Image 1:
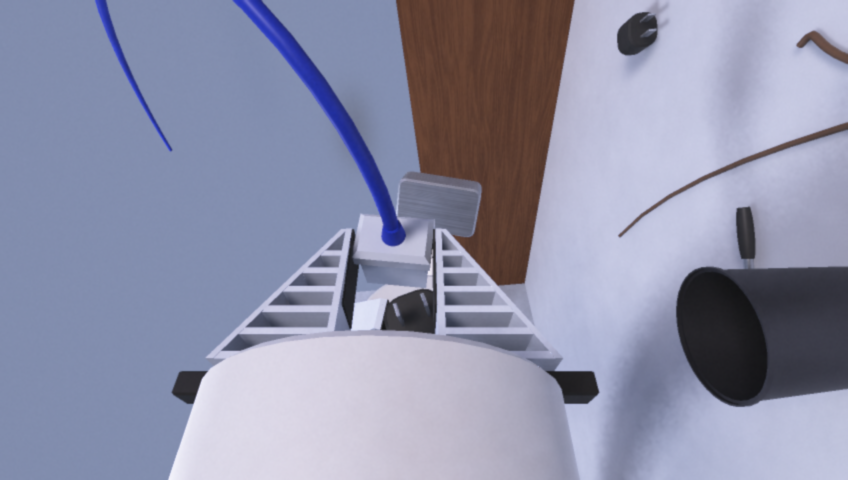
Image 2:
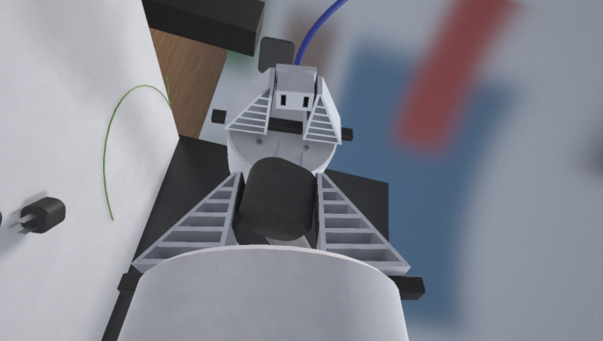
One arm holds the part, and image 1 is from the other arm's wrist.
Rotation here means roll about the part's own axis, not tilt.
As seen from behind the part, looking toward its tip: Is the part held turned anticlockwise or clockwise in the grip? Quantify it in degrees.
29.8° clockwise

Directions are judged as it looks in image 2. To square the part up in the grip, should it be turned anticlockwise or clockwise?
anticlockwise

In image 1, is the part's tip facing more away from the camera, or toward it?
toward
